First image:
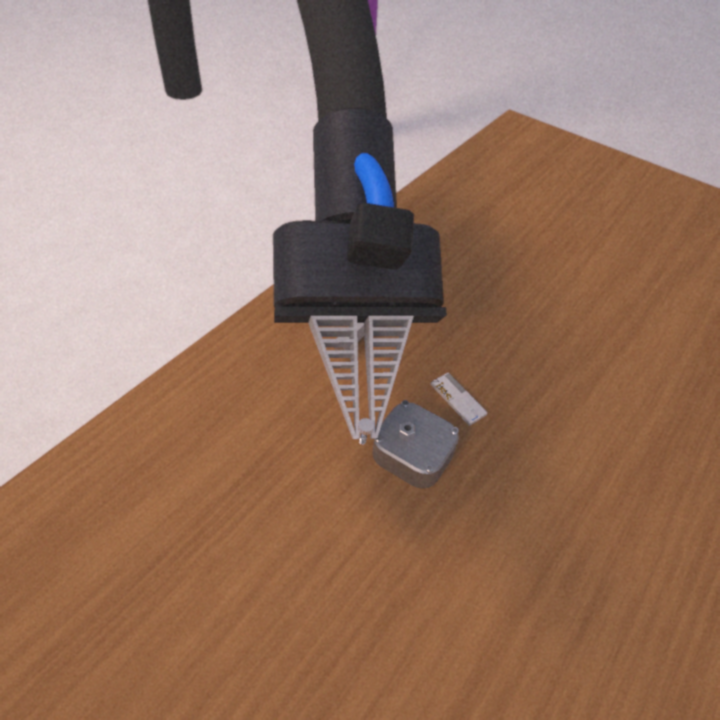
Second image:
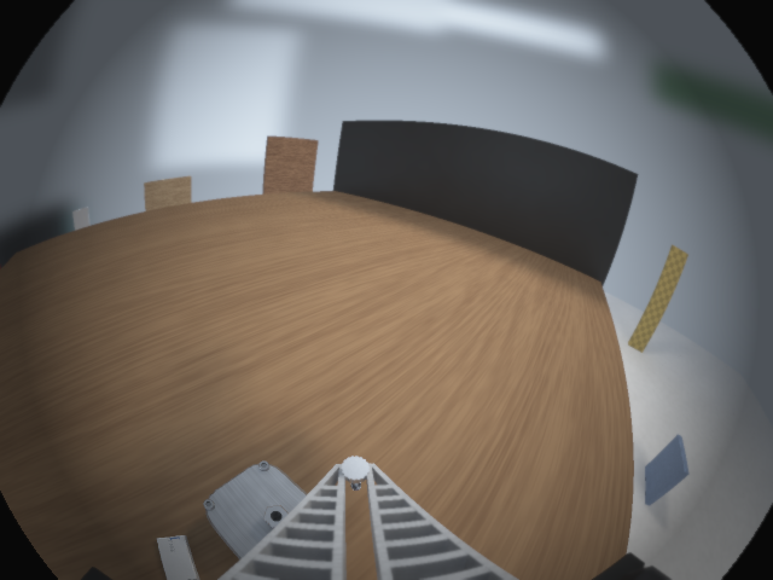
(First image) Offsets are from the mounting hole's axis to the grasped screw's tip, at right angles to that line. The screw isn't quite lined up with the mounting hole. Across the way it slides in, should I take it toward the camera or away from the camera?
away

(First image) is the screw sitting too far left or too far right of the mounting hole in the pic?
too far left

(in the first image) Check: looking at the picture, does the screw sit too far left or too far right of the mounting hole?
Too far left

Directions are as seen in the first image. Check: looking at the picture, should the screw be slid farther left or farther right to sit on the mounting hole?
Farther right

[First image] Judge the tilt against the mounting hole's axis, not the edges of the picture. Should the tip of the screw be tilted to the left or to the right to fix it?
The tip should be tilted to the right.
